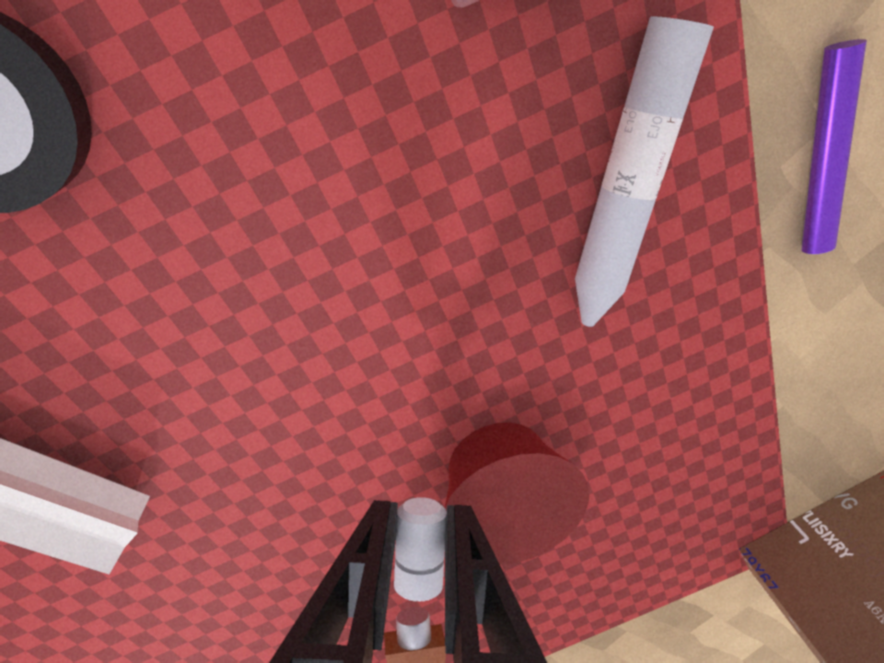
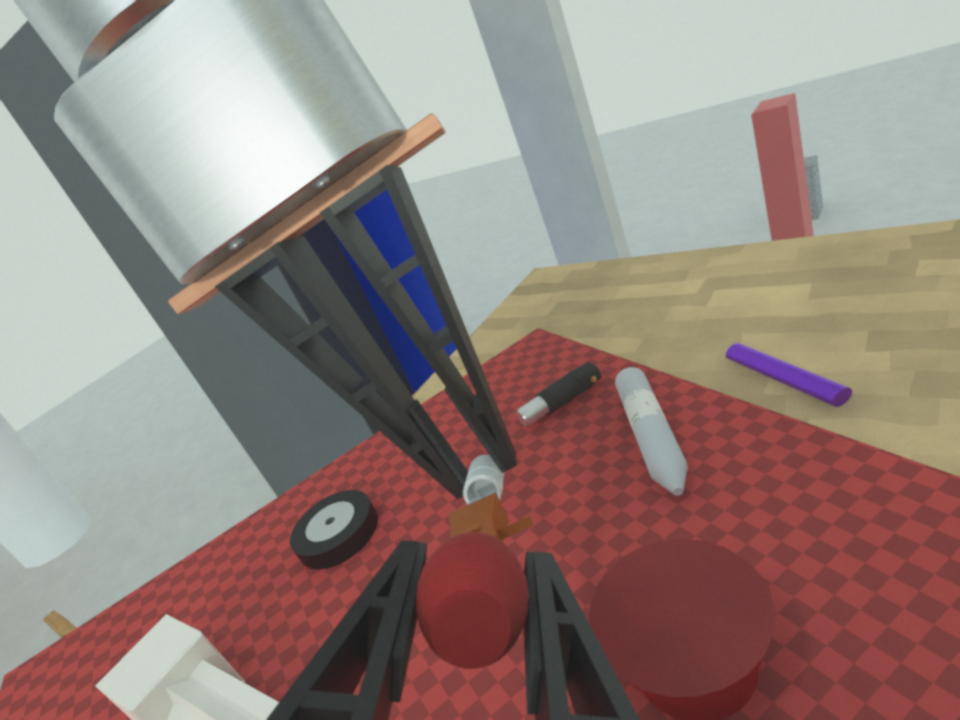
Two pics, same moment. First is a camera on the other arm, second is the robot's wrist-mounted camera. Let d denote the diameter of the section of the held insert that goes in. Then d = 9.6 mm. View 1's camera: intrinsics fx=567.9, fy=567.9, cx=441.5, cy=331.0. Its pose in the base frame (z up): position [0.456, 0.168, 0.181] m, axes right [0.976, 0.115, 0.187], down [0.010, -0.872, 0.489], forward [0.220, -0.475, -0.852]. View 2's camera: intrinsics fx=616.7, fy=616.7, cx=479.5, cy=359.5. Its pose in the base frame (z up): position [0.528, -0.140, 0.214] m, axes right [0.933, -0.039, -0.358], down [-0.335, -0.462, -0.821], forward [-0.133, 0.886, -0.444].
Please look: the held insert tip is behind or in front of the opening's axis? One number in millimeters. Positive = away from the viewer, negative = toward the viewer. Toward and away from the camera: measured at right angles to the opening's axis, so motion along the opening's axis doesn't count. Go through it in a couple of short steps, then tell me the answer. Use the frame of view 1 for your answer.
View 1: leading end at [412, 616], opening at [418, 586]
View 2: leading end at [479, 511], opening at [482, 493]
Let g be the gap along the axis, d the offset away from view 1's camera, and s the offset to the right in view 1
s ≈ -1.2 mm
In view 1 it looks 7.7 mm out along the axis: 0.83 g - 0.56 d = 7.7
In view 2 it looks 5.8 mm out along the axis: 0.38 g + 0.68 d - 0.62 s = 5.8
Solving: g = 10.4 mm, d = 1.6 mm
So: +1.6
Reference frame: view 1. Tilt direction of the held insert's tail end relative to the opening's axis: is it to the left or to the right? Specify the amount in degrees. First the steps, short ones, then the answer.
Leading end at [412, 616]
10 mm back along its center line: [415, 649]
If it were straight, that would be at [411, 647]
The difference has a component of 4.1 px to the right
At about 3.49 px/mm, that's 4.1 / 3.49 = 1.2 mm
Its tail end leans asin(1.2 / 10) = 7° that way, so its leading end points to the left
So: Right, 7°
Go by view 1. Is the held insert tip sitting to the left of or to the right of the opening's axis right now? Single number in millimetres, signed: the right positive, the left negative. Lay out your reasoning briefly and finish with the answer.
Leading end at [412, 616], opening at [418, 586]
Gap along the axis ≈ 10.4 mm
Pushed straight in, it lands at [414, 583]
Its miss has a component of 4.4 px to the left
Scale that way ≈ 3.57 px/mm
Offset = 4.4 / 3.57 = 1.2 mm
So: -1.2
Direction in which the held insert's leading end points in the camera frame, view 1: [-0.07, -0.99, -0.09]
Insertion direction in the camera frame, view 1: [0.05, -0.98, -0.18]
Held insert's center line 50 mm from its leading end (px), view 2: [474, 567]
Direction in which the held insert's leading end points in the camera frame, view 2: [0.02, -0.04, 1.00]
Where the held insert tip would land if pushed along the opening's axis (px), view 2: [481, 498]
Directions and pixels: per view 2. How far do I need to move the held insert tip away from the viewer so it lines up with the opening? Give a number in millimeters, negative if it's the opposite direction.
-1.9
